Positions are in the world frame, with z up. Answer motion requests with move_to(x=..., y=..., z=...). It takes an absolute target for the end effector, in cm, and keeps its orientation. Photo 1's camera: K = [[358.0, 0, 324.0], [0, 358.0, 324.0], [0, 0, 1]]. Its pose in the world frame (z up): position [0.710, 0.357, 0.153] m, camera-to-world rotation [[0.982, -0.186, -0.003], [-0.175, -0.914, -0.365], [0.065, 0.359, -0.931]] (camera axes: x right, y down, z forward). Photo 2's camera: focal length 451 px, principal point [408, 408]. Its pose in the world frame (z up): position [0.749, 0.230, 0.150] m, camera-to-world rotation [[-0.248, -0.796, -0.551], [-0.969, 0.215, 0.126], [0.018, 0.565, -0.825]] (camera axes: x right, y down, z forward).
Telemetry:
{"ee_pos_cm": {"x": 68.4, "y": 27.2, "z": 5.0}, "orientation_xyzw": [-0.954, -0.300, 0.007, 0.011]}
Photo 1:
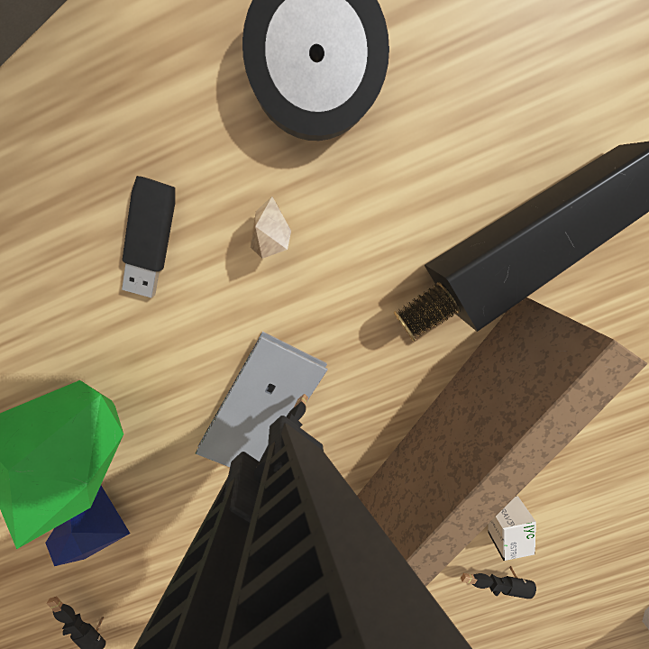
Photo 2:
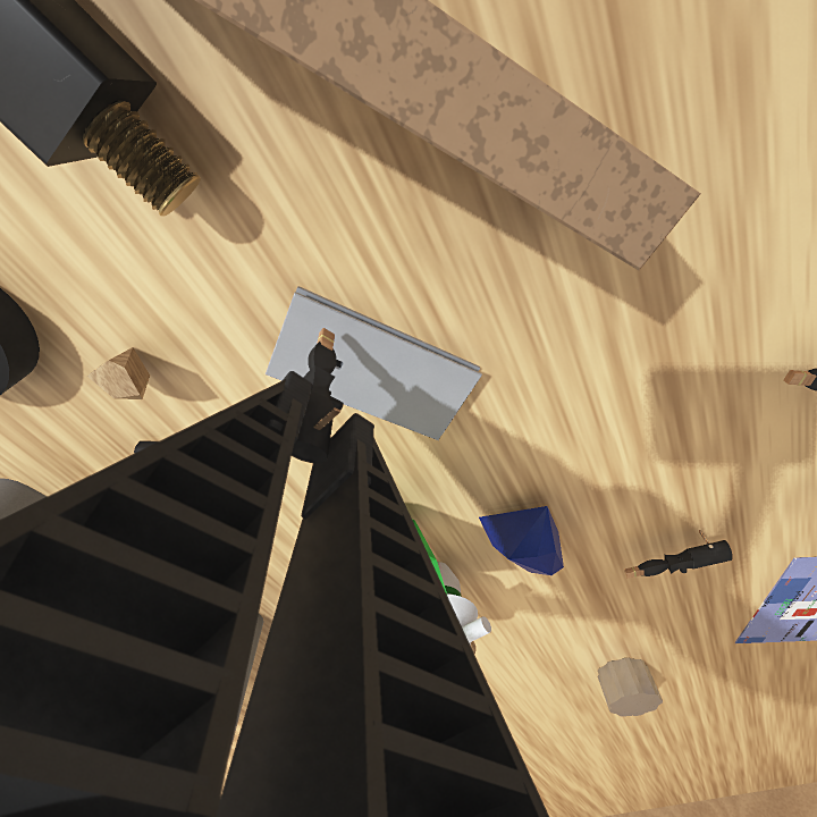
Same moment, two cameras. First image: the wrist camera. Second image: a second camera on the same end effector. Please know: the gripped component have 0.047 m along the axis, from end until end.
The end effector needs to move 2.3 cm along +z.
move_to(x=68.4, y=27.2, z=7.3)
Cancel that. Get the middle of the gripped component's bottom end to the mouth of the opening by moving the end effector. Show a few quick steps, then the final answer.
Now at {"x": 68.4, "y": 27.2, "z": 5.0}
Move by {"x": -1.5, "y": 0.3, "z": -0.8}
x: 68.4 - 1.5 = 66.9
y: 27.2 + 0.3 = 27.5
z: 5.0 - 0.8 = 4.2
Final answer: move_to(x=66.9, y=27.5, z=4.2)
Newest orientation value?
[-0.954, -0.300, 0.007, 0.011]
